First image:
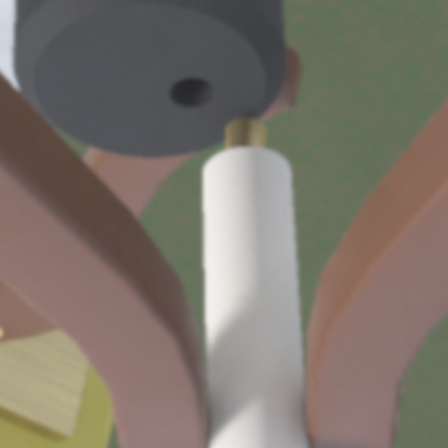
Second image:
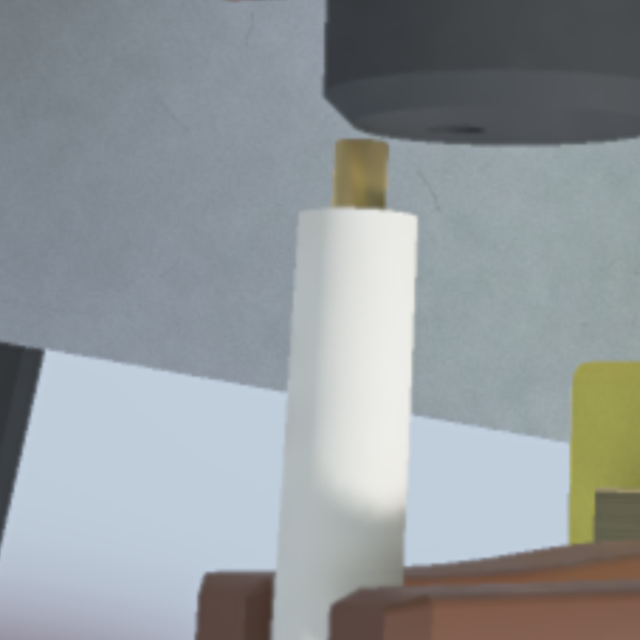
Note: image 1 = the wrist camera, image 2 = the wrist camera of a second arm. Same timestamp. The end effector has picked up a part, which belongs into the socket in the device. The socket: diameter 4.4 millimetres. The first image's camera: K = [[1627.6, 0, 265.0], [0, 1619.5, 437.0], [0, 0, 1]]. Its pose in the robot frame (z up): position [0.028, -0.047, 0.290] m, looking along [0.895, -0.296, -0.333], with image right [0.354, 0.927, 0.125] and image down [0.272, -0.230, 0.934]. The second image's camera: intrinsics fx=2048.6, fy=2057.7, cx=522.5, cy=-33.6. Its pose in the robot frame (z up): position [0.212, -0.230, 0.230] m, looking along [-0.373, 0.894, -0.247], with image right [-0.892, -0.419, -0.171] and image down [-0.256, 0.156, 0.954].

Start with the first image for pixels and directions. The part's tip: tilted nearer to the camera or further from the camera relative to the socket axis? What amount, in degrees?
Nearer, 2°
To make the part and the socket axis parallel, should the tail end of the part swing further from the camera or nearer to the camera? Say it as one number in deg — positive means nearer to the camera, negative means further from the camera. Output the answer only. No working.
2
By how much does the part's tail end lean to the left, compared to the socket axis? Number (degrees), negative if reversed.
0
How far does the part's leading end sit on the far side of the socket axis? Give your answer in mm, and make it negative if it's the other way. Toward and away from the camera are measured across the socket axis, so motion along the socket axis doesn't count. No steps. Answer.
4
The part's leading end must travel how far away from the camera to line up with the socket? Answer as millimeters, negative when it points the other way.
-4
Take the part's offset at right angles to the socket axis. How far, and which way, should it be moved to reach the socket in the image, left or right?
5 mm left
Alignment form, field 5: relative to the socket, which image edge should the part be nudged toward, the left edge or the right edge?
Left edge
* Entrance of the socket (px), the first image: (192, 93)
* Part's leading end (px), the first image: (245, 128)
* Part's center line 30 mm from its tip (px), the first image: (256, 394)
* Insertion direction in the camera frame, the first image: [-0.04, -0.88, 0.47]
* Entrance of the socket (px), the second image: (455, 130)
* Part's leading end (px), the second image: (362, 142)
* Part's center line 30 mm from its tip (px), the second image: (339, 573)
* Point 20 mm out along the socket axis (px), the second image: (451, 412)
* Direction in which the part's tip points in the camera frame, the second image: [0.03, -0.97, 0.23]
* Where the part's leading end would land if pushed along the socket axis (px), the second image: (362, 129)
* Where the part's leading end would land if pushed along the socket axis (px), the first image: (245, 121)
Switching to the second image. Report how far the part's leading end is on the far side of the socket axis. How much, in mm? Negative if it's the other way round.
1
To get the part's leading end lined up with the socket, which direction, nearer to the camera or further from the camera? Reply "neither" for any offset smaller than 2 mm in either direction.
neither
